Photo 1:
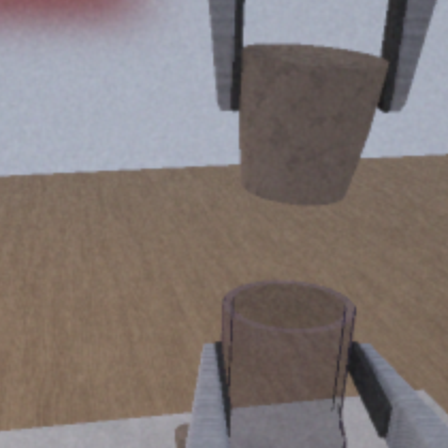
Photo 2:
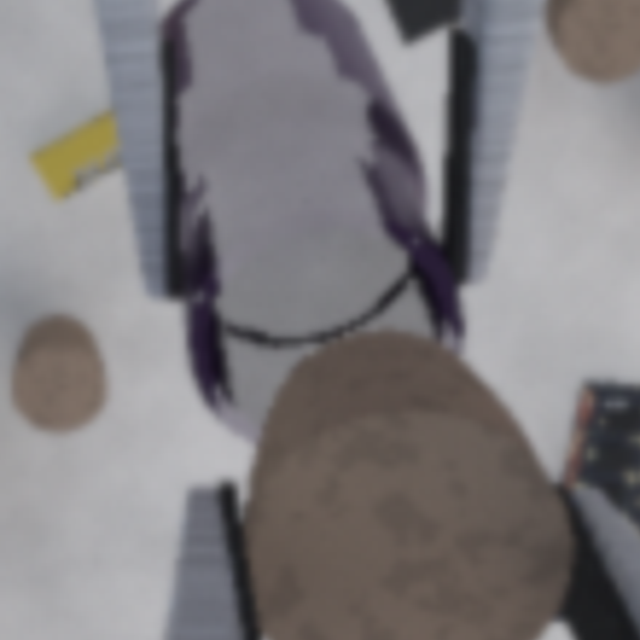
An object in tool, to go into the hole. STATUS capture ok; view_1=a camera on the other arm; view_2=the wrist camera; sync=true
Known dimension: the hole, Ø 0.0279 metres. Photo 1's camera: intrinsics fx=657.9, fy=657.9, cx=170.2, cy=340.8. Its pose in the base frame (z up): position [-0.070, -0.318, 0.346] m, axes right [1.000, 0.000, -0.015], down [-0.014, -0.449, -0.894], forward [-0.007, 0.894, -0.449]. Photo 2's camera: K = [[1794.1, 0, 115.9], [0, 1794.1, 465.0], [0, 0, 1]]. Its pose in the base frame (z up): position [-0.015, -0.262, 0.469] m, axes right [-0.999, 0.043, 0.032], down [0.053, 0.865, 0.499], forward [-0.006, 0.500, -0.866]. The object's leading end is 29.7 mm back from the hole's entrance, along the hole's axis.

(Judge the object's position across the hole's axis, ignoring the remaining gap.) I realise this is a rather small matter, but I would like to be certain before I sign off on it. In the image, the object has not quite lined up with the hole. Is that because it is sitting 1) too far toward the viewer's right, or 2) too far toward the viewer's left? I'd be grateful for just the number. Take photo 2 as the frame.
1
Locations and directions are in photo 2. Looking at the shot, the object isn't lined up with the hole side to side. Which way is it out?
Right
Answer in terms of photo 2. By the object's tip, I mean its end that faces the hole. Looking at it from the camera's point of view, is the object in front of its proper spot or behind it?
front
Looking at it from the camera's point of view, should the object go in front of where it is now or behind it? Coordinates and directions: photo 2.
behind
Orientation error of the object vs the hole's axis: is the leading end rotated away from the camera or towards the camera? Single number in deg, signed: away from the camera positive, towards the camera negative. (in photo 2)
6
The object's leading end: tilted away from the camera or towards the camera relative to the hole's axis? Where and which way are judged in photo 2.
away
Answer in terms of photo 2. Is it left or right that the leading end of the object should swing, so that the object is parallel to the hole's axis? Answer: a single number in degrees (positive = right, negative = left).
-2
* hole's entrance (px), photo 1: (288, 304)
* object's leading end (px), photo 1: (292, 187)
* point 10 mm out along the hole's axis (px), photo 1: (291, 265)
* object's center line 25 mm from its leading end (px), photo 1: (312, 66)
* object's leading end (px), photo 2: (380, 436)
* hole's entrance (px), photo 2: (325, 338)
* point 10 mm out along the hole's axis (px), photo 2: (336, 377)
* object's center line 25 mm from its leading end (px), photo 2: (402, 551)
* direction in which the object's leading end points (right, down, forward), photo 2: [0.05, -0.42, 0.90]
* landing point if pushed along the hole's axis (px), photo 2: (343, 311)
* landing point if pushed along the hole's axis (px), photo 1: (282, 309)
